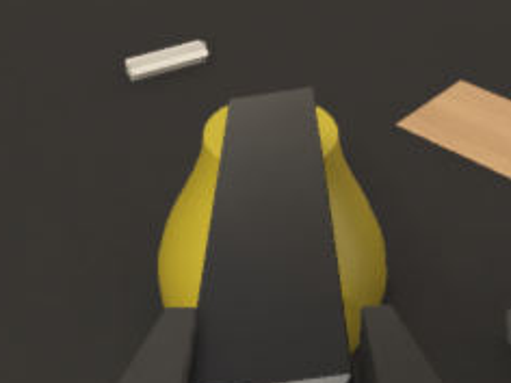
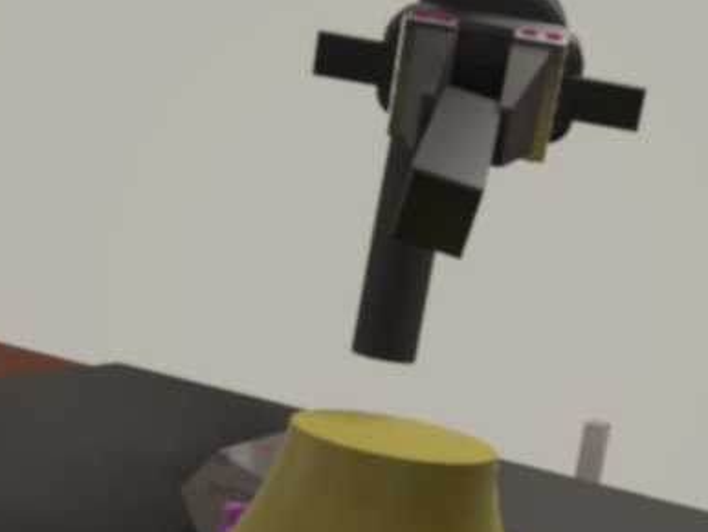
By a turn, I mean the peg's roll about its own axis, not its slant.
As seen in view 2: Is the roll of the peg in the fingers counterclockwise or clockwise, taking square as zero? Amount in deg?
8° clockwise
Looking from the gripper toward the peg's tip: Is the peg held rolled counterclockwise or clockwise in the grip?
counterclockwise
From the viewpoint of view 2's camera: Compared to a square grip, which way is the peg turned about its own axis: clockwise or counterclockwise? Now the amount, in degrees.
8° clockwise
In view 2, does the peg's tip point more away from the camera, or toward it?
toward
